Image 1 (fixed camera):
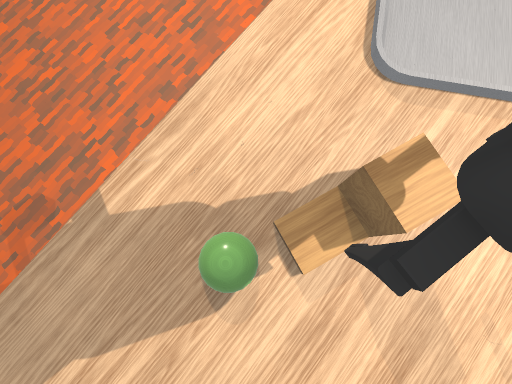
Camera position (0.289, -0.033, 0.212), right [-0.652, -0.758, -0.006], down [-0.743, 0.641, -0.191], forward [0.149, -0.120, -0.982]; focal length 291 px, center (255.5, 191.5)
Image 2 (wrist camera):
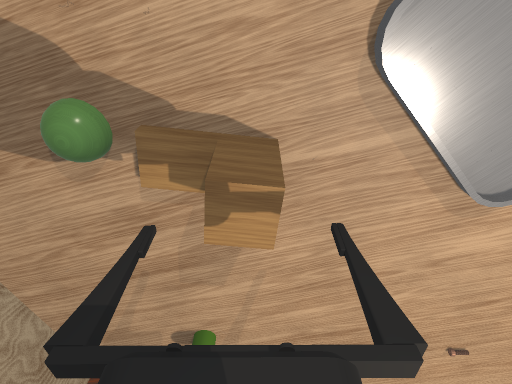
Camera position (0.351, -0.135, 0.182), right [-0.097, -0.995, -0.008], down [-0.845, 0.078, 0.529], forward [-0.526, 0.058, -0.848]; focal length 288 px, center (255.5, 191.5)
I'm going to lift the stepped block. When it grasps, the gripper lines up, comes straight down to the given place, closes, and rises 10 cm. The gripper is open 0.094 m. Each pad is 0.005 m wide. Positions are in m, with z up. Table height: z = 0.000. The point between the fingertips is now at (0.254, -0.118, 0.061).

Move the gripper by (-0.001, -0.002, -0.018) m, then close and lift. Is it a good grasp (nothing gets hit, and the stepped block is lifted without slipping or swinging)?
Yes.

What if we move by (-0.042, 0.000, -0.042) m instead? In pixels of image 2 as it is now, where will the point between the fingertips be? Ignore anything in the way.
(252, 236)

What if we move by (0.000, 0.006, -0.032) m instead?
(236, 195)

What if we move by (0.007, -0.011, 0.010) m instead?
(262, 227)

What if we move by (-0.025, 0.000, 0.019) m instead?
(247, 286)
